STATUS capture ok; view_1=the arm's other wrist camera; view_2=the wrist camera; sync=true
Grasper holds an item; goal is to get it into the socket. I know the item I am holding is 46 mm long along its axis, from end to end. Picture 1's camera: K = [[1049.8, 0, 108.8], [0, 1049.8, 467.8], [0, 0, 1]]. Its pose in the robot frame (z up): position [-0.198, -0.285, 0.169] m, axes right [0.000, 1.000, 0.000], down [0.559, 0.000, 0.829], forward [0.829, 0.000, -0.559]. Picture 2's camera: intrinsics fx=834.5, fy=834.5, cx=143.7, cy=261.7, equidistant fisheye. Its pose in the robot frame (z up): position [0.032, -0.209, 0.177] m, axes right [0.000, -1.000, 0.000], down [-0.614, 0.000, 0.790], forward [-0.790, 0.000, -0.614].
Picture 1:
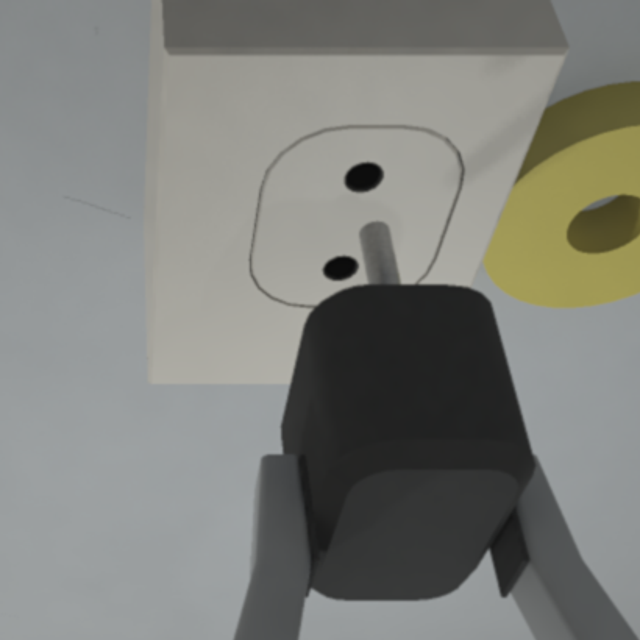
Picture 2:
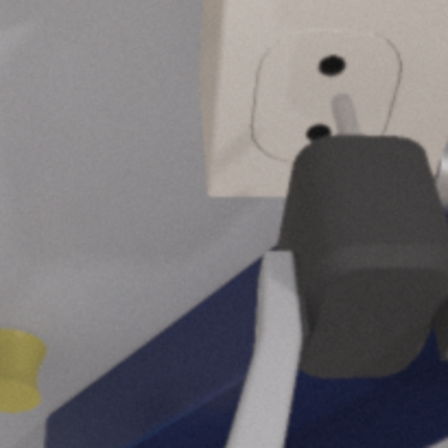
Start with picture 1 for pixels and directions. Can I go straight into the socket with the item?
Yes. It's lined up and straight, so push it straight in.

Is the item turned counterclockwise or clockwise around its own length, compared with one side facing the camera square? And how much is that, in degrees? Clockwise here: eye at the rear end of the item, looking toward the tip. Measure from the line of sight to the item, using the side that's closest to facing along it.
Clockwise, 18°

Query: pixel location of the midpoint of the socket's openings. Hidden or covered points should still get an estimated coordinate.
[351, 225]

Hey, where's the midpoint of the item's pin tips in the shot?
[360, 276]

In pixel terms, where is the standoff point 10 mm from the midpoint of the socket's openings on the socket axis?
[360, 271]

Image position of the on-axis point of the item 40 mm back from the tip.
[401, 499]

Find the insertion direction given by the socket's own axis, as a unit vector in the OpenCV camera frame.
[0.00, -0.83, 0.56]

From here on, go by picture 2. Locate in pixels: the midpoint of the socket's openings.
[325, 100]

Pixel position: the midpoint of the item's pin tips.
[333, 135]

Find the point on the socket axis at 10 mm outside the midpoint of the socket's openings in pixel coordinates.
[332, 133]

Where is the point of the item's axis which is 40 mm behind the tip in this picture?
[366, 297]

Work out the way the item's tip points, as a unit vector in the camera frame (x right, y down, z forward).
[0.00, -0.79, 0.61]

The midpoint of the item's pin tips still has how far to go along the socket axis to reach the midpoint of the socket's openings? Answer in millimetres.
10.9 mm

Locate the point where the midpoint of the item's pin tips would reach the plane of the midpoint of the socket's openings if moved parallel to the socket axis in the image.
[325, 99]

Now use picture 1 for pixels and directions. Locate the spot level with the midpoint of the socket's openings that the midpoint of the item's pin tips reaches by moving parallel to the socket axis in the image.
[351, 226]
